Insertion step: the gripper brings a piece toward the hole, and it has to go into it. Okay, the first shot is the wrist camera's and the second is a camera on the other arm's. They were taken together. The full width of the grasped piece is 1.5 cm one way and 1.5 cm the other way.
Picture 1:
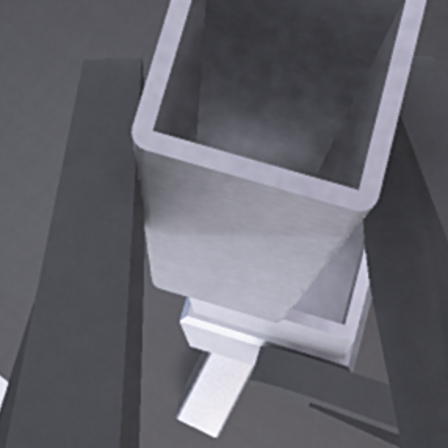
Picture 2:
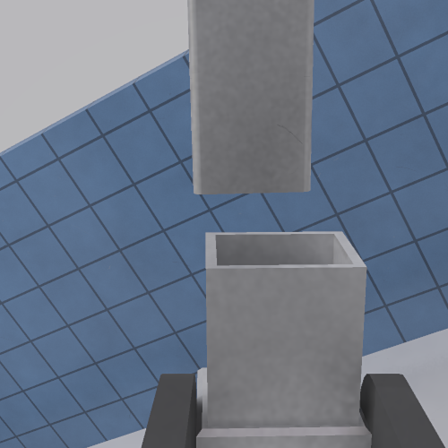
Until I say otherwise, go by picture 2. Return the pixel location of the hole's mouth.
(279, 248)
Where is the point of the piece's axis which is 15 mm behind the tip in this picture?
(248, 64)
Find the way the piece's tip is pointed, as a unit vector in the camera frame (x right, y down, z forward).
[0.01, 0.93, 0.38]
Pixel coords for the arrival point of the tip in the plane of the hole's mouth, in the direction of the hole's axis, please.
(248, 238)
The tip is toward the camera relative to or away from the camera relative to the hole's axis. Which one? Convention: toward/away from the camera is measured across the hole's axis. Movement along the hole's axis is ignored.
away
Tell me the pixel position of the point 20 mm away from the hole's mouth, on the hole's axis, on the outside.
(282, 91)
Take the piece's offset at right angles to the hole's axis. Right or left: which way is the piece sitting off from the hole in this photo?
left
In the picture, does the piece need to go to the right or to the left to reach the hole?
It needs to go to the right.
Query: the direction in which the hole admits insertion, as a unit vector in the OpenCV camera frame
[0.00, 0.95, 0.32]
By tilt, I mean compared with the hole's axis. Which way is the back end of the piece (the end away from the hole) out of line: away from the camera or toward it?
Toward it
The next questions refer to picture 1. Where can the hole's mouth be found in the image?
(292, 231)
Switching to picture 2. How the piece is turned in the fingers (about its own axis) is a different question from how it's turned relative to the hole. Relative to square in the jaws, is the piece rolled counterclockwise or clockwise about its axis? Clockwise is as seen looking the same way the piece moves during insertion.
clockwise
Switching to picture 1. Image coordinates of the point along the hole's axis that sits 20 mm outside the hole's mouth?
(296, 197)
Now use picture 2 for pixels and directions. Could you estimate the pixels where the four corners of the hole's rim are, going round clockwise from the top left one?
(215, 234), (334, 233), (353, 264), (217, 265)
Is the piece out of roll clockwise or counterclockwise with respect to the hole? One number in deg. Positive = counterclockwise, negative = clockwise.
0.9
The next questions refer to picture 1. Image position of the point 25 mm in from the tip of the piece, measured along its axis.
(244, 200)
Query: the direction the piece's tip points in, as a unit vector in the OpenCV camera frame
[0.00, 0.34, 0.94]
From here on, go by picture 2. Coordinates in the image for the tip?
(248, 180)
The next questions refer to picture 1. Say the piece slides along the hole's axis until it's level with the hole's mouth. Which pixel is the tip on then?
(235, 249)
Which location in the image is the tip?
(234, 237)
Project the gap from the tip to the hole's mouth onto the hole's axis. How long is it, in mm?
8 mm
